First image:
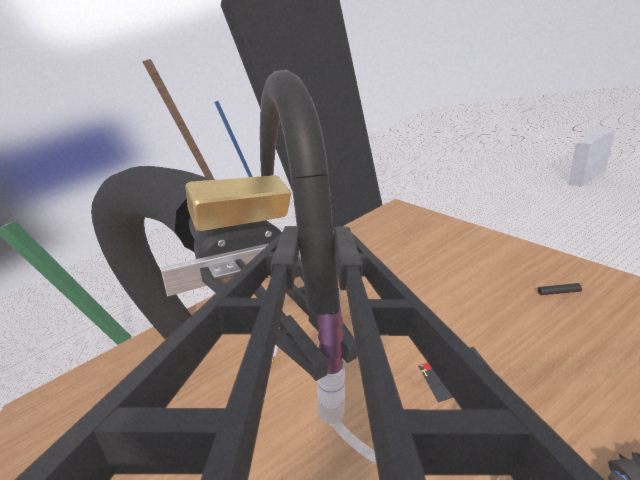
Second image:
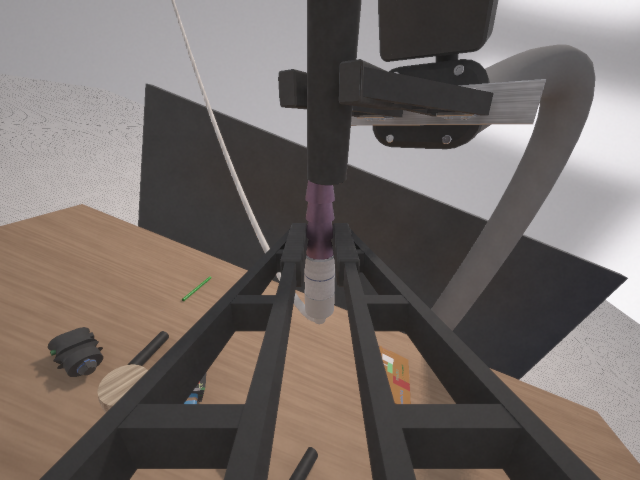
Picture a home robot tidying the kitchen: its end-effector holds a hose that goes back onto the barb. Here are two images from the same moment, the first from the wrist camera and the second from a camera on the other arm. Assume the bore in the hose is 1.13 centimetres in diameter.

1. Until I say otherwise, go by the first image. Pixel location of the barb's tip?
[330, 308]

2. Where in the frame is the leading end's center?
[323, 306]

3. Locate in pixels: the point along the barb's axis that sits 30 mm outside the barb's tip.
[329, 239]

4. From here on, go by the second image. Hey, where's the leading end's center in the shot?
[326, 178]

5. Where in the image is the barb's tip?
[320, 179]

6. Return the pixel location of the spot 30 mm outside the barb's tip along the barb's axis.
[320, 79]

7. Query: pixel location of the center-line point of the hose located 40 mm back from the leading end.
[332, 30]

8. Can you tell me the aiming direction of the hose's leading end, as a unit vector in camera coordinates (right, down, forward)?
[-0.03, 0.84, 0.54]

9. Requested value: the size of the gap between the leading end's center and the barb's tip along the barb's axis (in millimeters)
0.9 mm

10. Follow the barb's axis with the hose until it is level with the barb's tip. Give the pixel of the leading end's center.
[326, 181]

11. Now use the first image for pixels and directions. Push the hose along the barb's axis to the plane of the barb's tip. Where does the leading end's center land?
[323, 308]

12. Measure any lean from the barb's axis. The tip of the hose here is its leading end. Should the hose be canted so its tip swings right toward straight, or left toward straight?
Left

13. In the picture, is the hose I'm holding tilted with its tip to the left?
No

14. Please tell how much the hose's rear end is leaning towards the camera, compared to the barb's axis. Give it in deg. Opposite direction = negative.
-4

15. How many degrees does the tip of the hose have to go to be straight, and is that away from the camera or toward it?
4°, away from the camera

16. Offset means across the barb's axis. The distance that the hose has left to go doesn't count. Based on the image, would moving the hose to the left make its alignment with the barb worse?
Yes

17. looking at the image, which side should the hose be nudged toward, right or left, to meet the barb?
right

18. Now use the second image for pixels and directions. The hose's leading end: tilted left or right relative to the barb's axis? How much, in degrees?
Left, 1°

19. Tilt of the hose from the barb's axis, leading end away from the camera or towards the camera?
Away

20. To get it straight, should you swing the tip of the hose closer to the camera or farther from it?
closer
